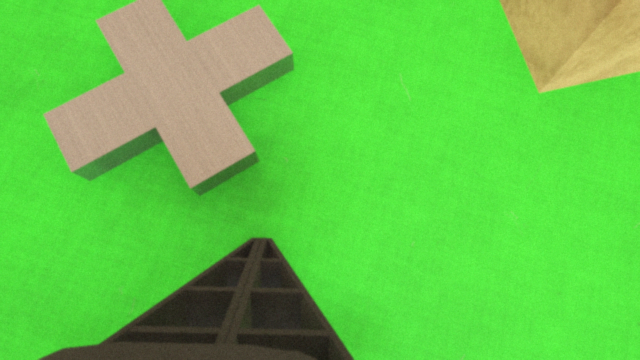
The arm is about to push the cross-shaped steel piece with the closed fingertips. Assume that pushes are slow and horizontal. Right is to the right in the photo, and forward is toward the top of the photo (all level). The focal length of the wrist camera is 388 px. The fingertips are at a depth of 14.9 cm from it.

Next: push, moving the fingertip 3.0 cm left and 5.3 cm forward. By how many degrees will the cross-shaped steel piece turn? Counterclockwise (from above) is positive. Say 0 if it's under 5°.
0
